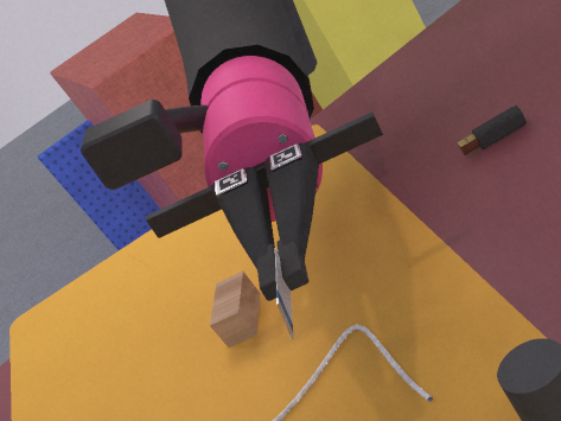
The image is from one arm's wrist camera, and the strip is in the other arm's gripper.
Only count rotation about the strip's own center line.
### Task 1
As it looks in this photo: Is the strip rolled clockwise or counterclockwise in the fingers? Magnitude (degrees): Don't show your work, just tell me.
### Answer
8 degrees clockwise
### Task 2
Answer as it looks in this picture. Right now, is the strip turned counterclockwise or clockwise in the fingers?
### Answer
clockwise
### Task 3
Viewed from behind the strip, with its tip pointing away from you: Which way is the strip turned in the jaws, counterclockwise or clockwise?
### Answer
counterclockwise
